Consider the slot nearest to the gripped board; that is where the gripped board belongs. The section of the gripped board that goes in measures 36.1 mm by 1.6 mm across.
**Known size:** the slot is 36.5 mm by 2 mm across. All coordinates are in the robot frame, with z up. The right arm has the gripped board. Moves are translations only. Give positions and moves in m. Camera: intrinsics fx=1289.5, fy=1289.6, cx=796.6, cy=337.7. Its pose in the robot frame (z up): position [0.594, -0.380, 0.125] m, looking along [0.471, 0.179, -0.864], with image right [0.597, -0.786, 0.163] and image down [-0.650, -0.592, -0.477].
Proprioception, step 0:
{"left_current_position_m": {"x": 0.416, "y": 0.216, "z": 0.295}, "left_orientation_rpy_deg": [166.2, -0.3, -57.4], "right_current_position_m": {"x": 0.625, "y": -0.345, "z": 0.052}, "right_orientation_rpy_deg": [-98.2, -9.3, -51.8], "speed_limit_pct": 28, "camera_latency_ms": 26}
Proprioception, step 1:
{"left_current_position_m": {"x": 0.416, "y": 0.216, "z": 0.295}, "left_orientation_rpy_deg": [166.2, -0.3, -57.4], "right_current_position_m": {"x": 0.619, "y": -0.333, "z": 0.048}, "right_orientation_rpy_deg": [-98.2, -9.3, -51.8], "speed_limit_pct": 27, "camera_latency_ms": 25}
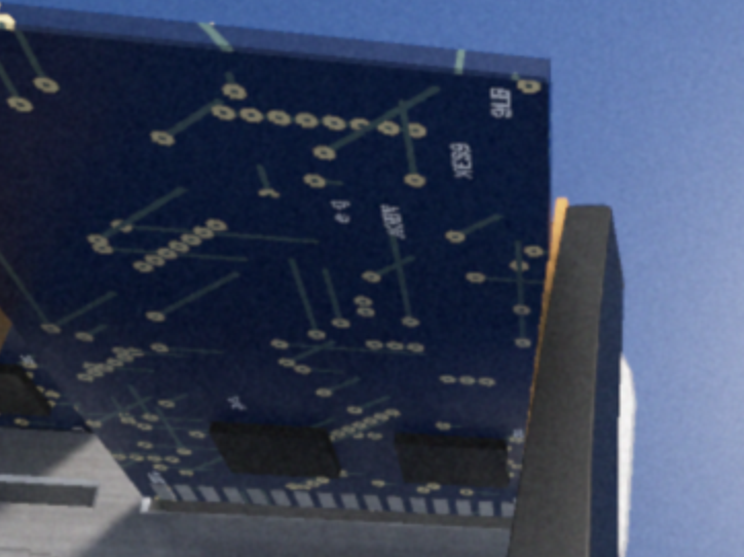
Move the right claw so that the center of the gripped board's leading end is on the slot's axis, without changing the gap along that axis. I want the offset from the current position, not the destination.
{"x": 0.000, "y": 0.000, "z": 0.000}
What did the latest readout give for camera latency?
25 ms
